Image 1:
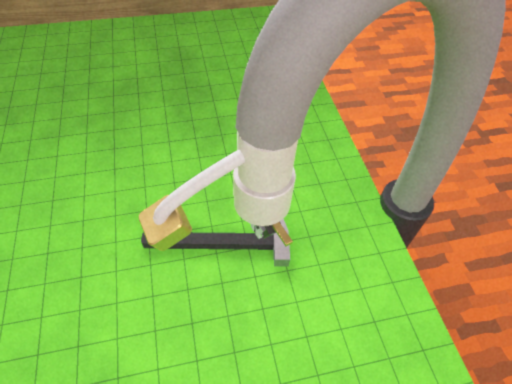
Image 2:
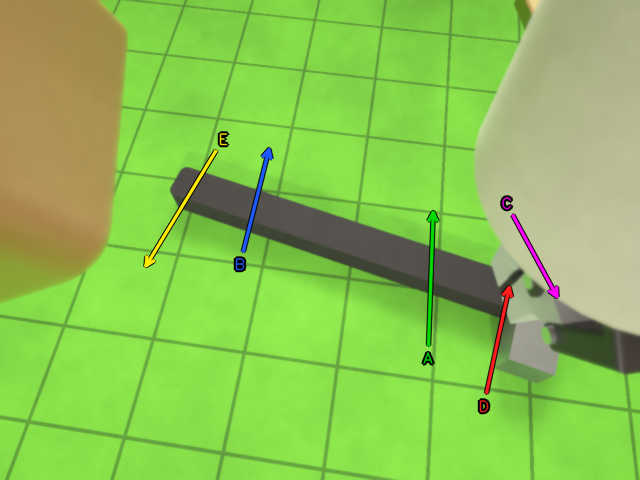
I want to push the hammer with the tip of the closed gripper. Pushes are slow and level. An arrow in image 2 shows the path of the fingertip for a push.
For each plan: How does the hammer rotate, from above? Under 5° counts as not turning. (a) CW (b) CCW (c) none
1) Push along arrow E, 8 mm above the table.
b
